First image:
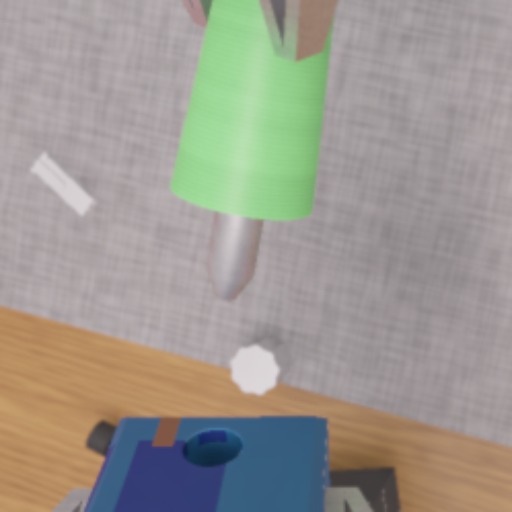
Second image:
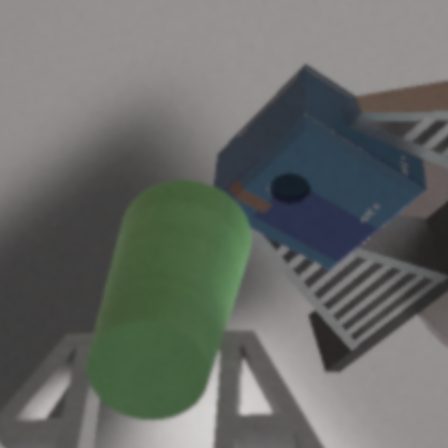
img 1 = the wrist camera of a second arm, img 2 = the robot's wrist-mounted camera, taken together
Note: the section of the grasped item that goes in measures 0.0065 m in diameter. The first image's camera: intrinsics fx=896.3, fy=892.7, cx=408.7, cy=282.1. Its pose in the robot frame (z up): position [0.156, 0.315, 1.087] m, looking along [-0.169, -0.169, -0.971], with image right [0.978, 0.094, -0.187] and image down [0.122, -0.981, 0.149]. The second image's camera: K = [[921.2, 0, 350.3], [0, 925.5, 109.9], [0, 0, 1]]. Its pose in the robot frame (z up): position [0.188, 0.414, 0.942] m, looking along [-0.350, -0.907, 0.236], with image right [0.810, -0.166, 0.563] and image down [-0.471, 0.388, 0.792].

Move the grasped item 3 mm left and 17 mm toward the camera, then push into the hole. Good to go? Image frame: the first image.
No. Tilt the grasped item's back end 13.2° left and 8.2° toward the camera, pivoting on its tip. Then make that move, and guide it straight in.
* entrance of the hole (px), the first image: (212,446)
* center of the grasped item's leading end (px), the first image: (225,296)
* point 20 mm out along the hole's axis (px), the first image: (199,310)
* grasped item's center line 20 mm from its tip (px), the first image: (249,155)
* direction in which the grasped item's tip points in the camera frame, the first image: [-0.22, 0.93, 0.29]
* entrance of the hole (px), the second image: (289,189)
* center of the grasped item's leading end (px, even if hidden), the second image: (199,190)
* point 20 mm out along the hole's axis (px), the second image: (286,276)
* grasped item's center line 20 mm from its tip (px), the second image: (180,259)
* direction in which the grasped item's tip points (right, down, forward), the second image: [-0.02, -0.40, 0.92]
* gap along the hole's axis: 12 mm
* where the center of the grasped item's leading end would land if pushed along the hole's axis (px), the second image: (206,142)
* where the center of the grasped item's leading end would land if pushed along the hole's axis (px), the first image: (231,367)
